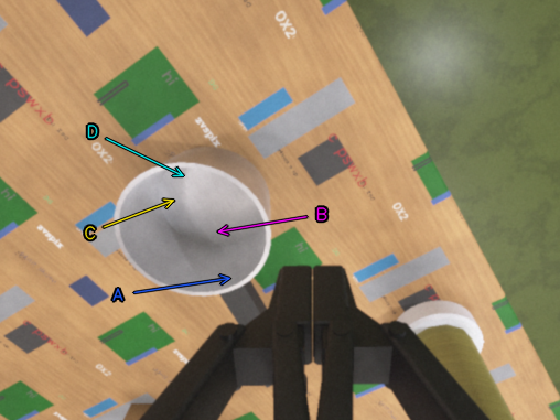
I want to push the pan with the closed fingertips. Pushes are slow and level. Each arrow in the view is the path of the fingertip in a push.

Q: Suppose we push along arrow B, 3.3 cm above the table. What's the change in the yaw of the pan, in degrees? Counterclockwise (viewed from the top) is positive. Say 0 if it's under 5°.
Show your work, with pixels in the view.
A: The push goes from (306, 216) to (218, 231).
In the view, it goes mostly left.
The center of mass is at (213, 224). Projected to the push's height, it's at (210, 231).
The push's line passes through the center of mass.
Pushing left, through the center of mass, slides it with almost no turn.
Answer: 0
